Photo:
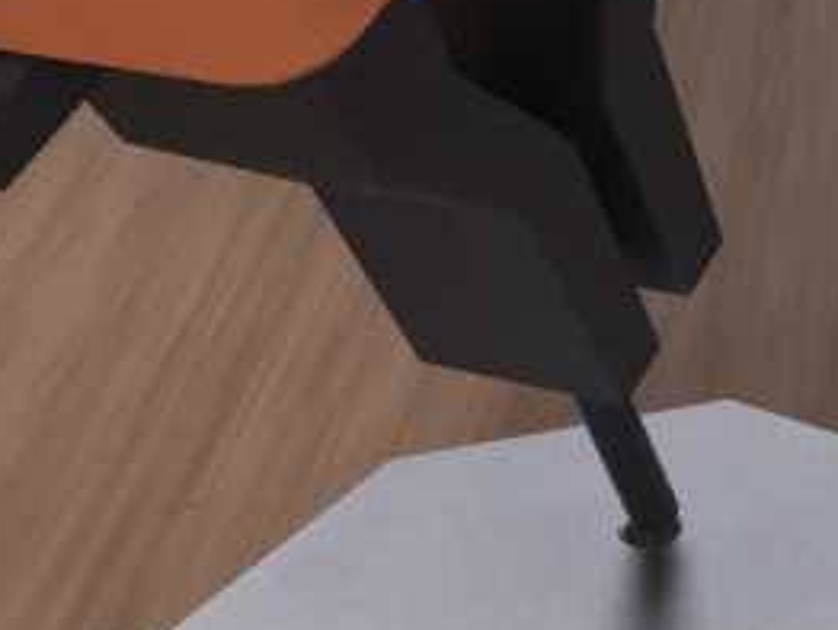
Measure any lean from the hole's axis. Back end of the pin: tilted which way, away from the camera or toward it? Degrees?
Toward the camera, 14°

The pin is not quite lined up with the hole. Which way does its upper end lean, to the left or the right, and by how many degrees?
To the left, 12°

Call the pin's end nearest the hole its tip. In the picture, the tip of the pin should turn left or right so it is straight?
left

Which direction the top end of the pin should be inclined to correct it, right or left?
It should be inclined to the right.
